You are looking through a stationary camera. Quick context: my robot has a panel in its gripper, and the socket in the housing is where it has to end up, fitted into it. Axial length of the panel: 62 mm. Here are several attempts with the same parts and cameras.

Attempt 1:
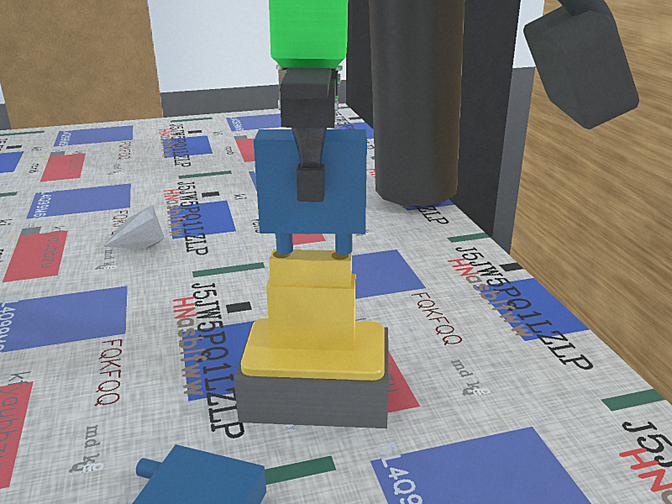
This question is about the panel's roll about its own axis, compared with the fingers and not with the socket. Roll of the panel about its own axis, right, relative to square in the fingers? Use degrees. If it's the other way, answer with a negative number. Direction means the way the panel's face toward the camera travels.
0
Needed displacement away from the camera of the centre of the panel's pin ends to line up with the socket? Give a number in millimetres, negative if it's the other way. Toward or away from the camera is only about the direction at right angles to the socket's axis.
2.5
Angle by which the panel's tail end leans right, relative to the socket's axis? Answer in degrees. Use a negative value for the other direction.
0
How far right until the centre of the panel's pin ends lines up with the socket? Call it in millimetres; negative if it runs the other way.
-1.8
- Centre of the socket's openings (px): (310, 254)
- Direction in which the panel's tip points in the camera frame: [0.01, 0.88, 0.47]

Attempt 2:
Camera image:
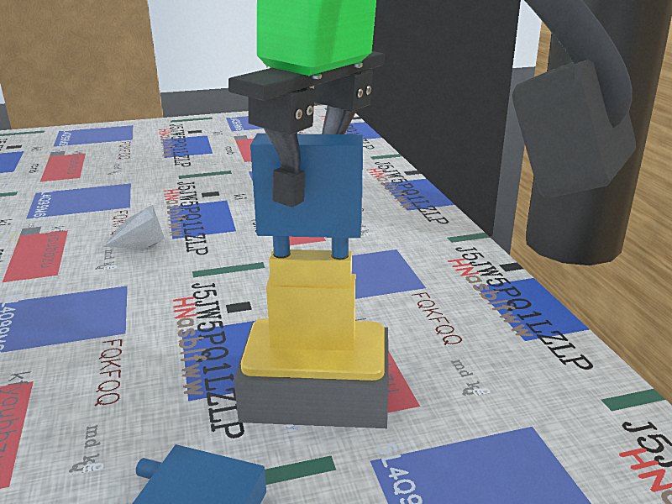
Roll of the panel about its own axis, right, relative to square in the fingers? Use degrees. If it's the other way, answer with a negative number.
29
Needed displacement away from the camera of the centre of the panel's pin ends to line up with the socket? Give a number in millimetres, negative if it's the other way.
-0.1
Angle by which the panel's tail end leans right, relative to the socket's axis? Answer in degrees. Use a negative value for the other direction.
0
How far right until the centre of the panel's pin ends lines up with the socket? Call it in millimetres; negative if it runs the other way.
0.0
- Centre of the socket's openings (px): (310, 254)
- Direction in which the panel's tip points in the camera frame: [0.01, 0.88, 0.47]

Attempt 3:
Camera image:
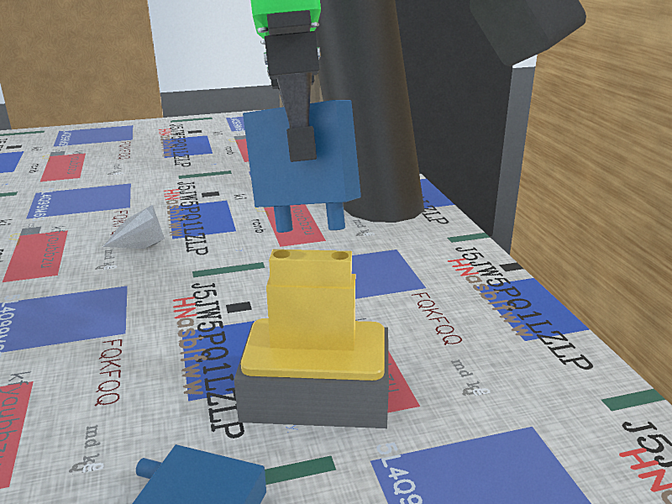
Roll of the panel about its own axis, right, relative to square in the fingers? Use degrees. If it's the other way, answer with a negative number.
-31
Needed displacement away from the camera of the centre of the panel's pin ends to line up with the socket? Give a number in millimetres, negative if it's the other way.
0.0
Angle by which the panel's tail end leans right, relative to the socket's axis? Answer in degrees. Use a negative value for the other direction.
-5
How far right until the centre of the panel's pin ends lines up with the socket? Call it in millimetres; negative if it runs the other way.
-0.2
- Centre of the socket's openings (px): (310, 254)
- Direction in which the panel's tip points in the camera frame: [0.11, 0.98, 0.17]

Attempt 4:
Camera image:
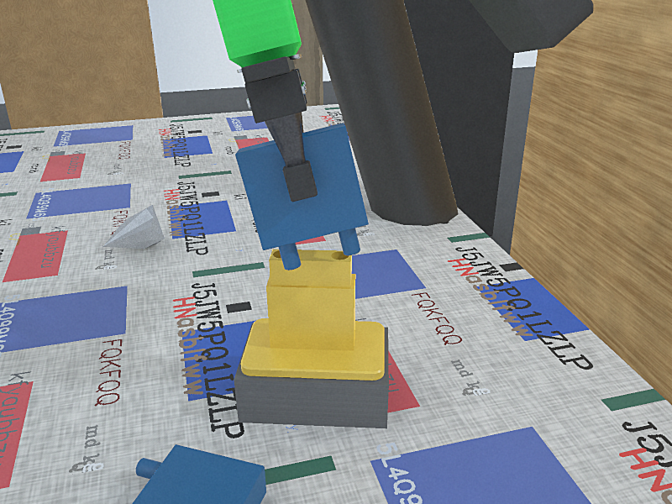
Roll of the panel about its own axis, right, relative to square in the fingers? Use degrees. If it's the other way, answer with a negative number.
0
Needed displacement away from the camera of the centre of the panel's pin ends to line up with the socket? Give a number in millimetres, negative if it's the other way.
14.8
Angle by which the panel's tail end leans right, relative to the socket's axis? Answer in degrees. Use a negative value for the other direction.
-13
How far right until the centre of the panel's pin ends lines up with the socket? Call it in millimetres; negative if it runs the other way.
-6.0
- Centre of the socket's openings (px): (310, 254)
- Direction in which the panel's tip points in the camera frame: [0.24, 0.93, 0.29]
